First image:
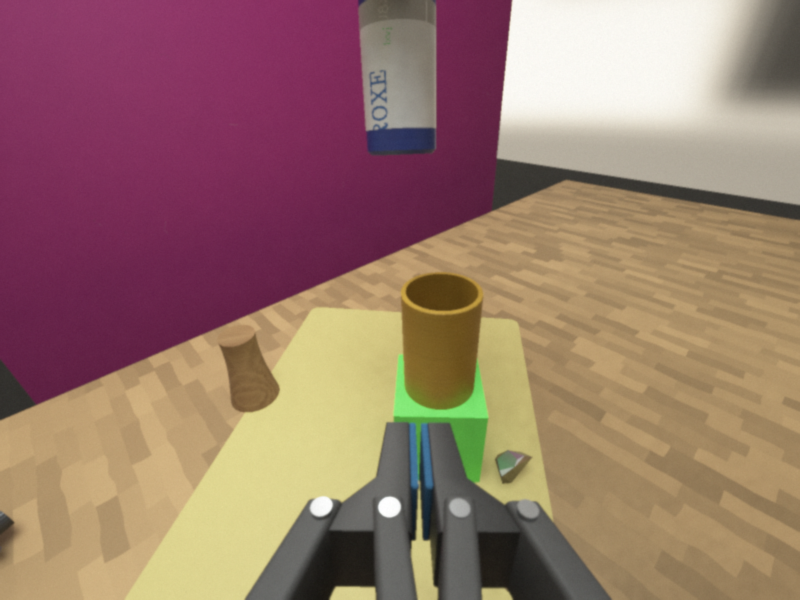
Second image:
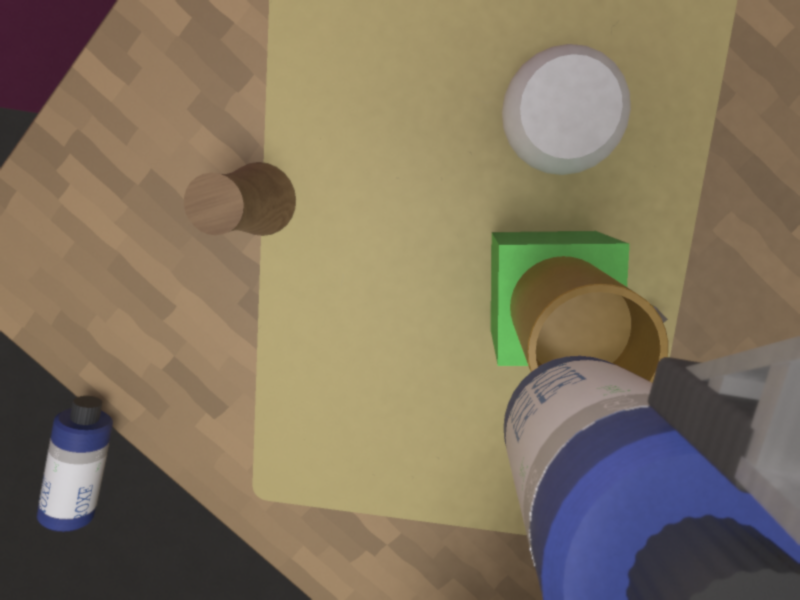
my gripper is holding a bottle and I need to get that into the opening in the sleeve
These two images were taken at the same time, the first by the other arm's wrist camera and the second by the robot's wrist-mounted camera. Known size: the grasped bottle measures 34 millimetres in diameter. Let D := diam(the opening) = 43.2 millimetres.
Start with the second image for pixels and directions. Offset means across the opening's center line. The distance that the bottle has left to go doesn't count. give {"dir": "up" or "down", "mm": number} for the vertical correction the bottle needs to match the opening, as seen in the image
{"dir": "down", "mm": 3.9}

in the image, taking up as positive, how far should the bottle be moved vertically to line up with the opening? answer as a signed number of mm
-3.9 mm

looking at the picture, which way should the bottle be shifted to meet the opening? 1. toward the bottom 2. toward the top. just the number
1

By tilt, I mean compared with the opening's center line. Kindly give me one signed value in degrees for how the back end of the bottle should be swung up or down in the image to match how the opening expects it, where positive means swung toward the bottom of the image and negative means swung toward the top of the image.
+11°

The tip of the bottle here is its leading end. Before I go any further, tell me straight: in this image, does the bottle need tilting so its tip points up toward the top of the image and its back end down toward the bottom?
Yes

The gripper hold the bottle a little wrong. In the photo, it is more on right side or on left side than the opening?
Left side

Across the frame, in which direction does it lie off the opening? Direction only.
left
